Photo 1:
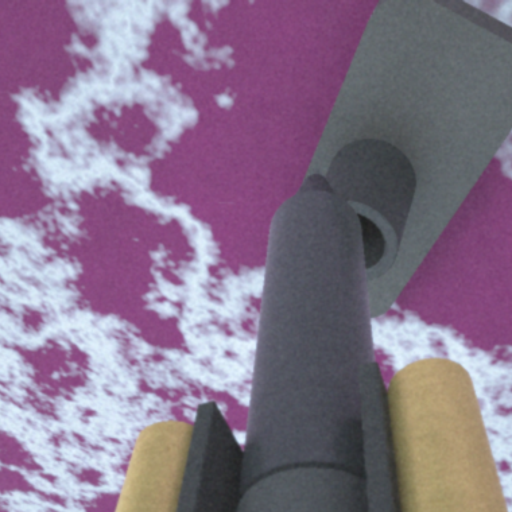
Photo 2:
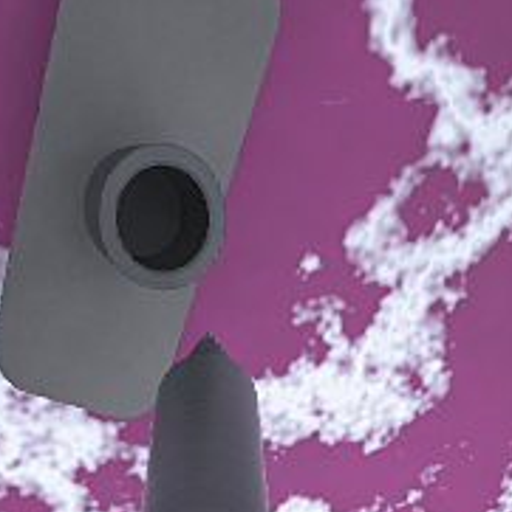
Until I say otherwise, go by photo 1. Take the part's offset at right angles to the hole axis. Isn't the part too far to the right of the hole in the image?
No

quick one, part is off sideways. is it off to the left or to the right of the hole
to the left

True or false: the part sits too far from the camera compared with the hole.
False

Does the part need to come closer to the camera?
No.

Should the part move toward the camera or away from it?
away

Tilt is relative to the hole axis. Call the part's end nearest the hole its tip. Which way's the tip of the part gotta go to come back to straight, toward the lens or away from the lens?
Toward

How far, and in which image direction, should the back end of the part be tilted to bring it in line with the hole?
11° to the left

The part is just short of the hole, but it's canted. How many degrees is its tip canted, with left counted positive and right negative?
+11°
